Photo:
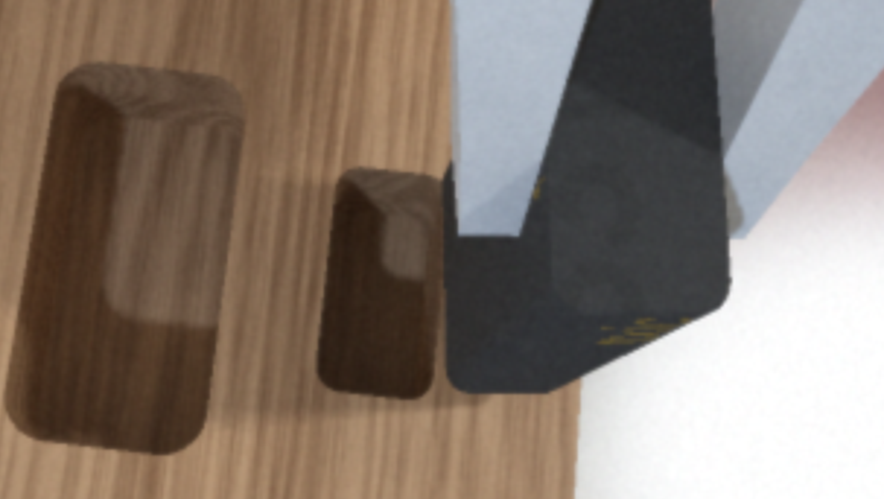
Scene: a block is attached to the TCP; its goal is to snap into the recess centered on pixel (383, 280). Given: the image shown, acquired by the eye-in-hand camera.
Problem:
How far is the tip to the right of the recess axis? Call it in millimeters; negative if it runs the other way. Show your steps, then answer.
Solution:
Tip at x=501, y=275, recess at x=383, y=280
Gap along the axis ≈ 11.0 mm
Pushed straight in, it lands at x=487, y=290
Its miss has a component of 103.1 px right
Scale that way ≈ 7.63 px/mm
Offset = 103.1 / 7.63 = 13.5 mm
So: 13.5

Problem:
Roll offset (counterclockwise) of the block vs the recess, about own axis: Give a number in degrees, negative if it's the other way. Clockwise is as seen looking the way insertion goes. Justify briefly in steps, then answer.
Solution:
Across its tip, its midline runs from x=443, y=274 to x=559, y=276
Matched to the recess, that would run from x=443, y=268 to x=559, y=282
So it's rolled about 6° counterclockwise
So: 6

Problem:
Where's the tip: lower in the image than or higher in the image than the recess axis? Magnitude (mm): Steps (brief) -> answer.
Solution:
Tip at x=501, y=275, recess at x=383, y=280
Gap along the axis ≈ 11.0 mm
Pushed straight in, it lands at x=487, y=290
Its miss has a component of 9.8 px toward the bottom of the picture
Scale that way ≈ 7.55 px/mm
Offset = 9.8 / 7.55 = 1.3 mm
So: Lower, 1.3 mm
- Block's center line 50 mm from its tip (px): x=600, y=167
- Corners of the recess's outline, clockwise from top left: x=337, y=164, x=451, y=177, x=431, y=403, x=313, y=389
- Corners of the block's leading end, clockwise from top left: x=441, y=160, x=554, y=162, x=564, y=395, x=445, y=393
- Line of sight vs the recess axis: 12°
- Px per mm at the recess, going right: 7.6
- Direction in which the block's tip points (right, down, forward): [-0.01, 0.25, 0.97]
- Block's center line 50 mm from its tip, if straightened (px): x=600, y=167
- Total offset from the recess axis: 13.6 mm
